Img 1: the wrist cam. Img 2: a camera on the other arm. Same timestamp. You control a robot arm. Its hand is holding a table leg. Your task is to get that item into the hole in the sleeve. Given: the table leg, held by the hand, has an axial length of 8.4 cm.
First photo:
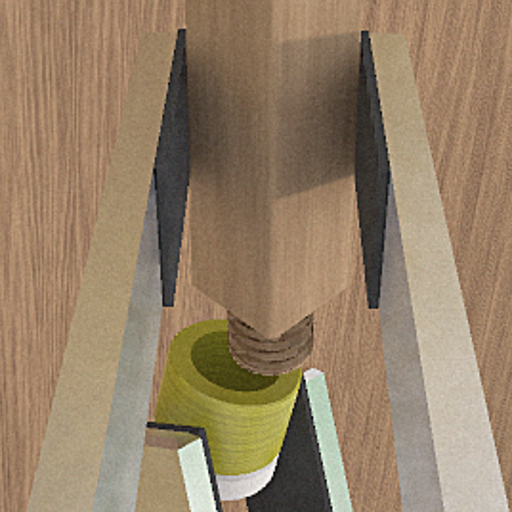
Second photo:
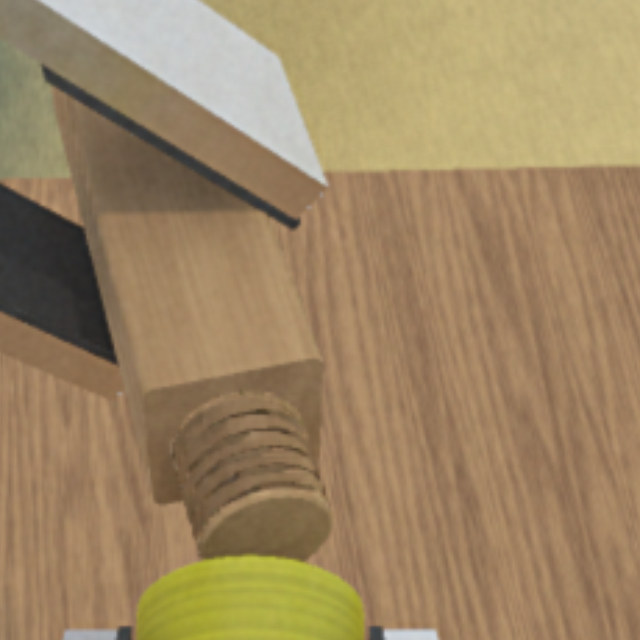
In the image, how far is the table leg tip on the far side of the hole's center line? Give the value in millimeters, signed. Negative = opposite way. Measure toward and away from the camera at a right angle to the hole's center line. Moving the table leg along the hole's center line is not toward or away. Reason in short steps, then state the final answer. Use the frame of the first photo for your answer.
The first photo: tip at x=270, y=345, hole at x=236, y=360
The second photo: tip at x=267, y=539, hole at x=250, y=613
Let g be the gap along the axis, d the offset away from the first photo's camera, and s the offset to the right in the first photo
s ≈ 5.5 mm
In the first photo it looks 4.1 mm out along the axis: 0.8 g + 0.61 d - 0.01 s = 4.1
In the second photo it looks 8.2 mm out along the axis: 0.87 g - 0.28 d + 0.4 s = 8.2
Solving: g = 6.4 mm, d = -1.6 mm
So: -1.6
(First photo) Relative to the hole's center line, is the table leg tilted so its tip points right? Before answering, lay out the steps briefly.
Tip at x=270, y=345
50 mm back along its center line: x=272, y=113
If it were straight, that would be at x=338, y=102
The difference has a component of 60.3 px left
At about 6.21 px/mm, that's 60.3 / 6.21 = 9.7 mm
Its back end leans asin(9.7 / 50) = 11° that way, so its tip points right
So: Yes
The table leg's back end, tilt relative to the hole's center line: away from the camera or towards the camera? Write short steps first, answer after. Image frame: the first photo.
If it were straight, the table leg would be seen about 54° from end-on
It's seen about 46° from end-on
Its back end leans 54 - 46 = 8° towards the camera, so its tip points away from the camera
So: Towards
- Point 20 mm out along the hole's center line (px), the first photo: x=259, y=272
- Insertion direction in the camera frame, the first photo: [-0.23, 0.88, 0.41]
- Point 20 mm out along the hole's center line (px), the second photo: x=250, y=464
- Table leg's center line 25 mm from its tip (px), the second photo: x=215, y=372
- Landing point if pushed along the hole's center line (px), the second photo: x=267, y=589
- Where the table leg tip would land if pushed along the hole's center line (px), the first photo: x=262, y=373
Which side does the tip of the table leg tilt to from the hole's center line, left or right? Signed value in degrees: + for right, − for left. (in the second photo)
14
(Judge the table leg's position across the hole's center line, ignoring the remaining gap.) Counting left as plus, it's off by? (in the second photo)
-1.9 mm
